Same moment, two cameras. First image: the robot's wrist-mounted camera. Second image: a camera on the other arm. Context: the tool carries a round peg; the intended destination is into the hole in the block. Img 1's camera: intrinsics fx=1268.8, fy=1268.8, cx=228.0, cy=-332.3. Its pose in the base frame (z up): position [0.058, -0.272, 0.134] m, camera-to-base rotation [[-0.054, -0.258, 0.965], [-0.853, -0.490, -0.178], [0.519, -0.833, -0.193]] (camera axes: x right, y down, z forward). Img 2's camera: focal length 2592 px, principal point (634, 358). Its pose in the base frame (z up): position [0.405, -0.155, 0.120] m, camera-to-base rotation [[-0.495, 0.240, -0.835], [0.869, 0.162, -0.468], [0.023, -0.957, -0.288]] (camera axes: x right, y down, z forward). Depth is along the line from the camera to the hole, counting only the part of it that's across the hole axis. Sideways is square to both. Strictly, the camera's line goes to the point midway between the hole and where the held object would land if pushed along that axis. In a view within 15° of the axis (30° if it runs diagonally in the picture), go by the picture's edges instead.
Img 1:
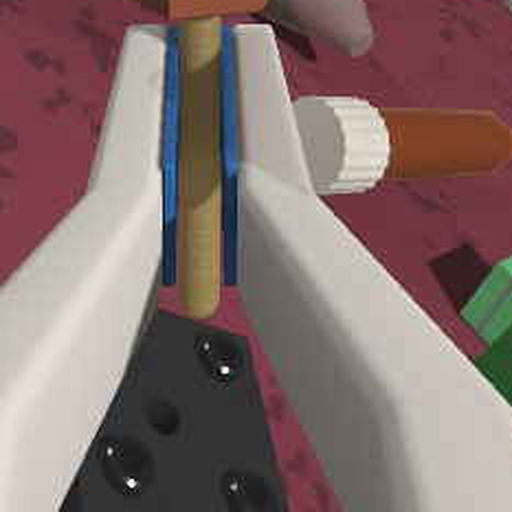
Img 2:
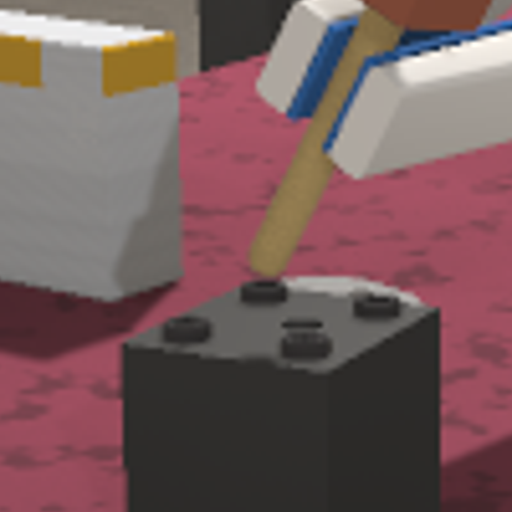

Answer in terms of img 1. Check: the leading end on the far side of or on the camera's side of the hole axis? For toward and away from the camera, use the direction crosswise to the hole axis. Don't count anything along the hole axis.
far side
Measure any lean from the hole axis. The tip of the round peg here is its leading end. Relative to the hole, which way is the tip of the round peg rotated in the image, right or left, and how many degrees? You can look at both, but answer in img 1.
Right, 29 degrees
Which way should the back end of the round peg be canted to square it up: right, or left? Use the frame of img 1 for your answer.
It should be canted right.
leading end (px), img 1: (199, 313)
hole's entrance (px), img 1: (161, 414)
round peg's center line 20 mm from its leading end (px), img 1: (199, 154)
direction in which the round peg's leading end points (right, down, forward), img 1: [0.00, 0.98, 0.20]
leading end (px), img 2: (261, 270)
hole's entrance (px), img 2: (302, 324)
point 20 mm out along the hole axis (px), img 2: (300, 156)
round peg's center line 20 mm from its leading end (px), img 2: (327, 134)
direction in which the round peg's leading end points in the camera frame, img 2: [-0.44, 0.72, 0.53]
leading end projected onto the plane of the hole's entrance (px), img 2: (263, 338)
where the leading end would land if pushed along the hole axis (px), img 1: (163, 364)
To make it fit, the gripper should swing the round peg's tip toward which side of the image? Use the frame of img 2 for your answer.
Right
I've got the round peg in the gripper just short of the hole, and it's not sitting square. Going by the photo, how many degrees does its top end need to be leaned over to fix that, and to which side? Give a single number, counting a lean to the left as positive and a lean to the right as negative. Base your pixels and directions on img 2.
22°
